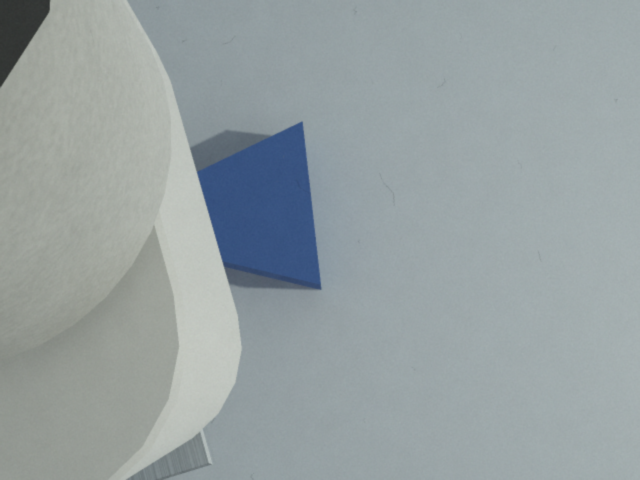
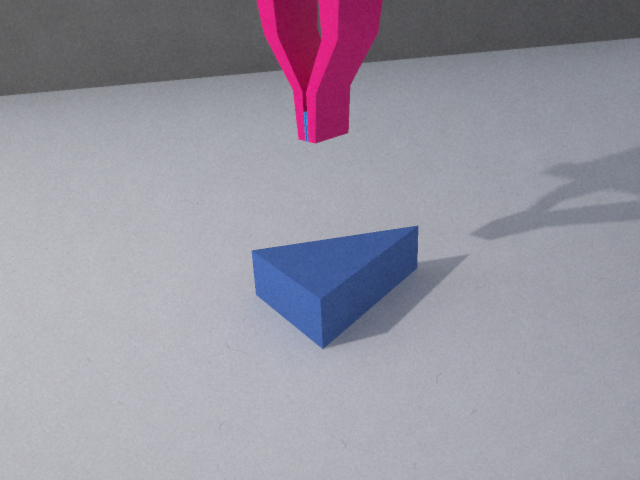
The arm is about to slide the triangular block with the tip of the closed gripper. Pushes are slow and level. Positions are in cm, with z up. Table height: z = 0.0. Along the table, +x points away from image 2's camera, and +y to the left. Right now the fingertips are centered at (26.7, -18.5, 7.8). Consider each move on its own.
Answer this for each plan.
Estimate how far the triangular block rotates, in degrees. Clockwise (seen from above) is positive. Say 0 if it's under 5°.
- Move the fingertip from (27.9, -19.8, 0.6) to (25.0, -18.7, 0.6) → 0
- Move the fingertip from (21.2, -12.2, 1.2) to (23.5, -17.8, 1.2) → 0
